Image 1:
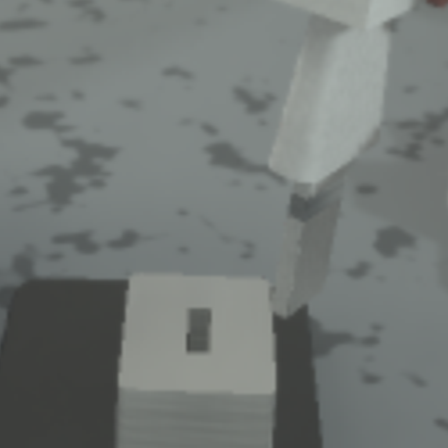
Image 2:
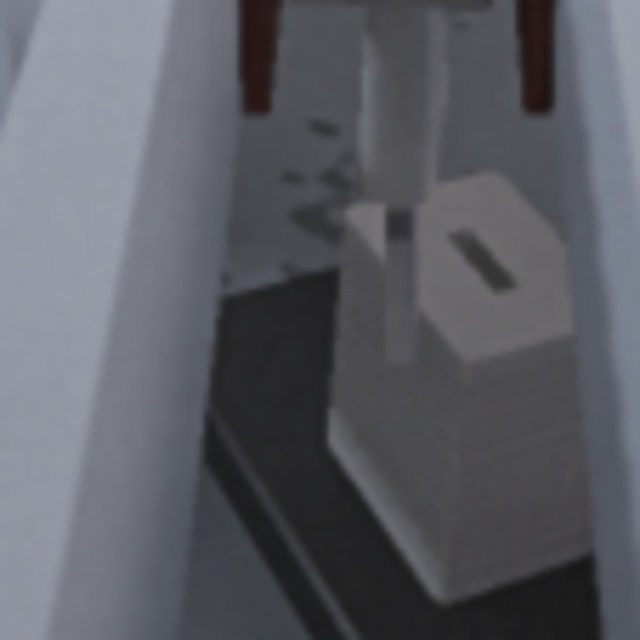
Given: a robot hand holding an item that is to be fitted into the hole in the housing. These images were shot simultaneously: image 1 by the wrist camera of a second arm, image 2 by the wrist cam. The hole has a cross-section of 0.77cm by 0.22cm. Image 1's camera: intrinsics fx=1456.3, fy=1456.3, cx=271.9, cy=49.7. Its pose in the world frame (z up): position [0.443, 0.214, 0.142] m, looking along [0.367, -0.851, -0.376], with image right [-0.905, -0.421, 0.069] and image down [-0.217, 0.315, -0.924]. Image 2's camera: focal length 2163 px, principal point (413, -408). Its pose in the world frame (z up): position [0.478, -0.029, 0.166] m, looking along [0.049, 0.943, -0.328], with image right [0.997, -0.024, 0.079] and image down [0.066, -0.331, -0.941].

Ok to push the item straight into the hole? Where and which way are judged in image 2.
No. Tilt the item's upper end 4° to the right and 3° further from the camera, pivoting on its tip. Turn it 34° anticlockwise, as seen from its upper end. Shift the item 5.2 mm to the right and 9.6 mm further from the camera. Then push it straight in.
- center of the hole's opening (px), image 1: (198, 330)
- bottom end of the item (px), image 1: (297, 300)
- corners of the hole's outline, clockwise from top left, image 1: (188, 307), (210, 308), (210, 353), (186, 352)
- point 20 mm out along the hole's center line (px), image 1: (210, 138)
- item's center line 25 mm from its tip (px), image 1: (341, 67)
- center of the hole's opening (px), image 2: (482, 260)
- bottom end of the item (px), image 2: (404, 330)
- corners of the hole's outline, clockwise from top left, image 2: (444, 234), (469, 228), (520, 286), (495, 294)
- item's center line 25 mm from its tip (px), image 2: (403, 29)
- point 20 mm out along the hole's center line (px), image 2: (506, 28)
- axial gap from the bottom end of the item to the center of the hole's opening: 0.4 mm
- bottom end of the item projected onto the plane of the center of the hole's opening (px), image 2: (403, 334)
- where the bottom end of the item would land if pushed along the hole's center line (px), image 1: (296, 303)

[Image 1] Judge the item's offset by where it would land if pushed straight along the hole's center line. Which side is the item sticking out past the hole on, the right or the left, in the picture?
right

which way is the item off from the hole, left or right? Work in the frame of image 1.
right
